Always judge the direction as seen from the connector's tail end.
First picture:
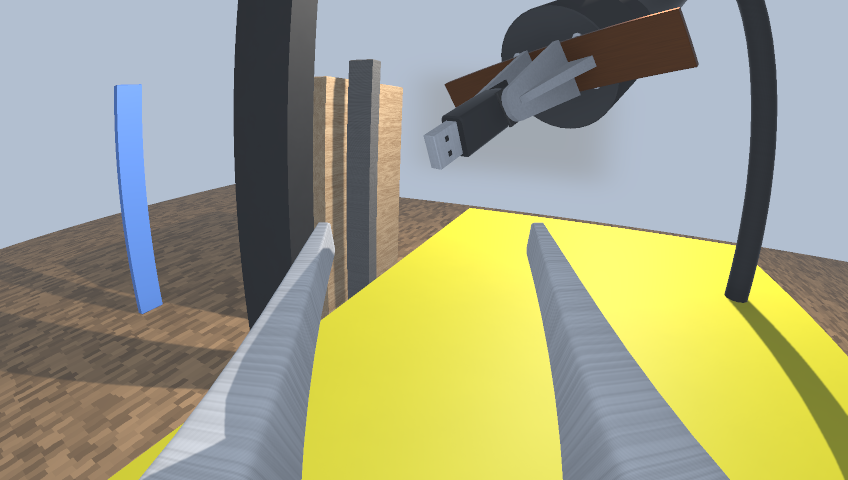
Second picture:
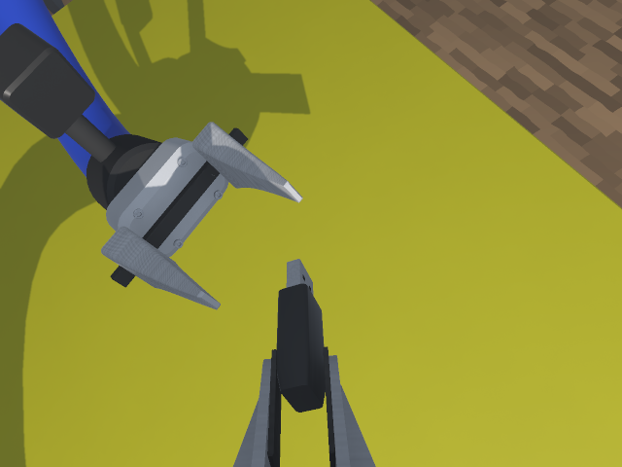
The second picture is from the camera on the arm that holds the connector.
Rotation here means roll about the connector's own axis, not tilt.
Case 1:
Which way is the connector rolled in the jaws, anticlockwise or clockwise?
anticlockwise
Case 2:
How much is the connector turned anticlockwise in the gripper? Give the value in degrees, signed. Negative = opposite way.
18
